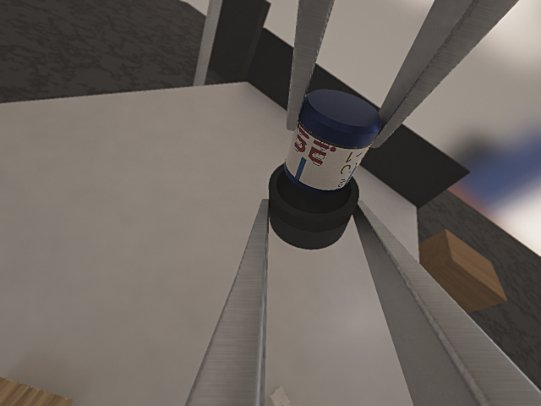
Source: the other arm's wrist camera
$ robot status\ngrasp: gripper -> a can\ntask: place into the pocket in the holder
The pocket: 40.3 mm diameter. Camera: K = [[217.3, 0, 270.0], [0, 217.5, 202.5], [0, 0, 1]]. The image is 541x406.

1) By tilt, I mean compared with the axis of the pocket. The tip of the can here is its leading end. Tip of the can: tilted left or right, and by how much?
Left by 10°

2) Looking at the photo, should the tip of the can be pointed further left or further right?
It should be pointed further right.

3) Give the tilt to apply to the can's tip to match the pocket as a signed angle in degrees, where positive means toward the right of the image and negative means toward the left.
+10°

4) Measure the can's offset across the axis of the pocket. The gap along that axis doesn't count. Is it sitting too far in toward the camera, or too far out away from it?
Too far out away from it
